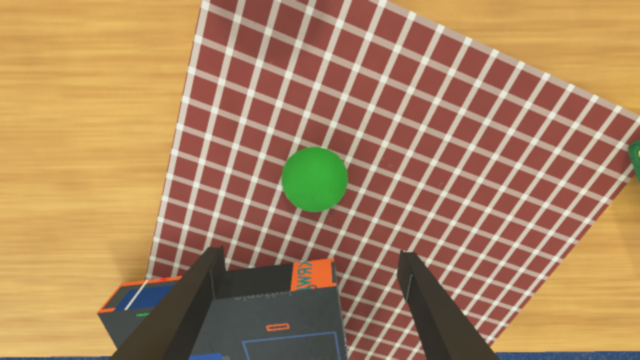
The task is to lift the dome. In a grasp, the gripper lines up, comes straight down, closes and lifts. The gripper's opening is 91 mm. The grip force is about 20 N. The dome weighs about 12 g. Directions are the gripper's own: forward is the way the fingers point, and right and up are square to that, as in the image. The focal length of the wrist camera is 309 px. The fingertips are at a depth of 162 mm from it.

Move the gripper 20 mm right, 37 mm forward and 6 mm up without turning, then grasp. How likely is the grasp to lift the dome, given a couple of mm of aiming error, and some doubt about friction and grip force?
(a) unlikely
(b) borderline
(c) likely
a

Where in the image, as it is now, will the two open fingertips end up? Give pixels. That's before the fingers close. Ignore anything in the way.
(272, 215) and (417, 219)

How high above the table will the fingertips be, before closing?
11 mm

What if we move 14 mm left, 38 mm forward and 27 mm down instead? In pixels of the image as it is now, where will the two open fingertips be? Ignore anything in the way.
(223, 256) and (358, 259)

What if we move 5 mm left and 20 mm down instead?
(218, 288) and (383, 291)
